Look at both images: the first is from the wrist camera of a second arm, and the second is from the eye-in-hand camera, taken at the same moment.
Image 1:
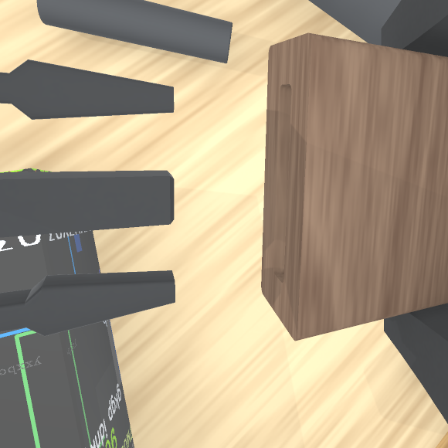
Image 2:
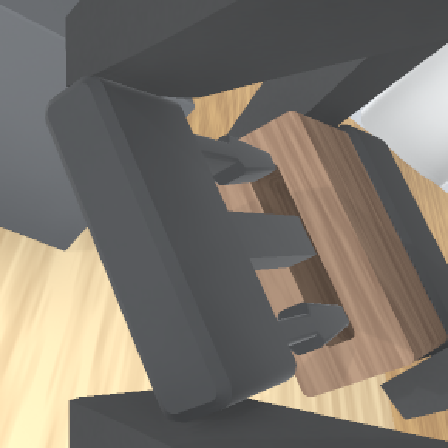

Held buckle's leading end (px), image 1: [172, 196]

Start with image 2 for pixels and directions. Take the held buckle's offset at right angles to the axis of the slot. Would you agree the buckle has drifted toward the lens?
Yes

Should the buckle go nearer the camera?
No
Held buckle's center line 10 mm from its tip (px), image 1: [76, 200]
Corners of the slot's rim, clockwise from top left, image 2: [247, 176], [275, 161], [357, 337], [325, 348]
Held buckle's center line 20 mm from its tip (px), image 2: [242, 242]
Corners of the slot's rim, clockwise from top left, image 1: [279, 84], [291, 84], [283, 284], [273, 272]

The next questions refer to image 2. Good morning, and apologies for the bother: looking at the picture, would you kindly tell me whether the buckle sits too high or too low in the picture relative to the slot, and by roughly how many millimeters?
Too high, by 1.8 mm

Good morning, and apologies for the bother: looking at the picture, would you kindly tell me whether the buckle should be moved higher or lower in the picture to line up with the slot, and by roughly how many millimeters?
Lower, by 1.8 mm
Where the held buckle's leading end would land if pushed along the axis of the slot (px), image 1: [292, 191]
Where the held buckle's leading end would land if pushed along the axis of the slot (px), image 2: [326, 241]

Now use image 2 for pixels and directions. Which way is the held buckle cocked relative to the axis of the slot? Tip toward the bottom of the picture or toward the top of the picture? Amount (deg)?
0°
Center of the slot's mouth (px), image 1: [281, 185]
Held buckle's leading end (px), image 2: [294, 241]

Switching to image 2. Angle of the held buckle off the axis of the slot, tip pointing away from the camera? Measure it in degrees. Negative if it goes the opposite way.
0
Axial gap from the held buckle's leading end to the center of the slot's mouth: 1.61 cm
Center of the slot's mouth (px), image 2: [300, 253]
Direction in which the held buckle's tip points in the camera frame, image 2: [0.60, -0.02, 0.80]
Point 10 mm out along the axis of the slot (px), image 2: [279, 254]

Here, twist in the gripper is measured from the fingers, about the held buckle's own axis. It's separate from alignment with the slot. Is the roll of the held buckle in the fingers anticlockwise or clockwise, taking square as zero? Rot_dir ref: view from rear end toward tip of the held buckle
Anticlockwise
